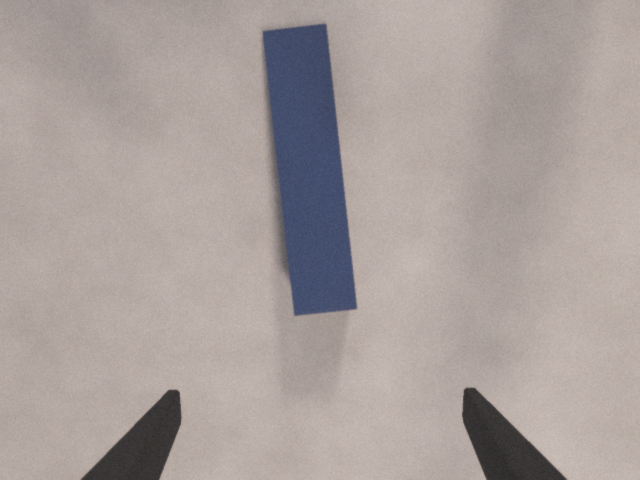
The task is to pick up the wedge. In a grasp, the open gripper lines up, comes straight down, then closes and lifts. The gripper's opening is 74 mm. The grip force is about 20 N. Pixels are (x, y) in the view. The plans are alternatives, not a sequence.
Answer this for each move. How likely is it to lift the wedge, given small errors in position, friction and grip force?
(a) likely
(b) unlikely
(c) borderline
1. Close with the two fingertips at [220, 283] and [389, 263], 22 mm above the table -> a
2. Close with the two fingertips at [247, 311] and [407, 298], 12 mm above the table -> c
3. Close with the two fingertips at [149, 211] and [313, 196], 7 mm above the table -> b
